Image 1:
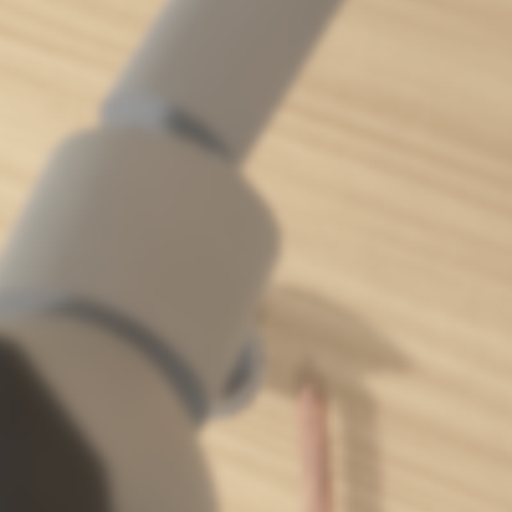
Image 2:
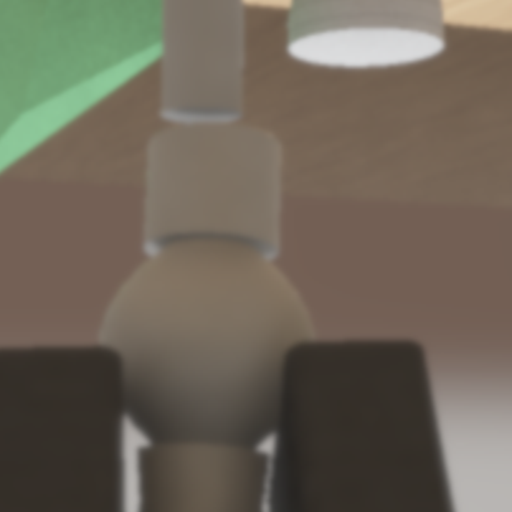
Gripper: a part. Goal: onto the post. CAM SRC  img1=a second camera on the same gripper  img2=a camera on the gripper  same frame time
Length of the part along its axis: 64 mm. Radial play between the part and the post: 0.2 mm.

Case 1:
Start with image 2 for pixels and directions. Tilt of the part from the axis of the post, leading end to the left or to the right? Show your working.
Leading end at (214, 143)
20 mm back along its center line: (206, 374)
If it were straight, that would be at (212, 378)
The difference has a component of 7.0 px to the left
At about 12.07 px/mm, that's 7.0 / 12.07 = 0.6 mm
Its rear end leans asin(0.6 / 20) = 2° that way, so its leading end points to the right
Answer: Right

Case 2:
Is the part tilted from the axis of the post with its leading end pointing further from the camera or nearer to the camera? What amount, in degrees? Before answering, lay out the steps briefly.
If it were straight, the part would be seen about 80° from end-on
It's seen about 71° from end-on
Its rear end leans 80 - 71 = 9° nearer to the camera, so its leading end points further from the camera
Answer: Further, 9°

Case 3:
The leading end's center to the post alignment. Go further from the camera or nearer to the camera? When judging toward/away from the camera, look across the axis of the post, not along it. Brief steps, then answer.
Image 2: leading end at (214, 143), post at (201, 115)
Image 1: leading end at (164, 205), post at (166, 143)
Let g be the gap along the axis, d the offset away from image 2's camera, and s the offset to the right in image 2
s ≈ 1.1 mm
In image 2 it looks 2.3 mm out along the axis: 0.98 g + 0.19 d = 2.3
In image 1 it looks 1.4 mm across the axis (right is positive): -0.72 d + 0.69 s = 1.4
Solving: g = 2.5 mm, d = -0.9 mm
Answer: Further

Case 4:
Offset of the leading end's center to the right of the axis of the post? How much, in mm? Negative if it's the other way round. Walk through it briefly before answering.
Leading end at (214, 143), post at (201, 115)
Gap along the axis ≈ 2.5 mm
Pushed straight on, it lands at (215, 113)
Its miss has a component of 13.3 px to the right
Scale that way ≈ 11.73 px/mm
Offset = 13.3 / 11.73 = 1.1 mm
Answer: 1.1
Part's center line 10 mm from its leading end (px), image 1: (80, 382)
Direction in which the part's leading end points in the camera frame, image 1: [0.42, -0.78, 0.45]
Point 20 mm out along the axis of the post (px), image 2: (199, 348)
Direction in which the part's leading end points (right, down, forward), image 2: [0.05, -0.97, 0.22]
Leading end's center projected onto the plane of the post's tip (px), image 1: (191, 162)

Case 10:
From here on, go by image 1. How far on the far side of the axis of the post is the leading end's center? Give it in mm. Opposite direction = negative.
0.3
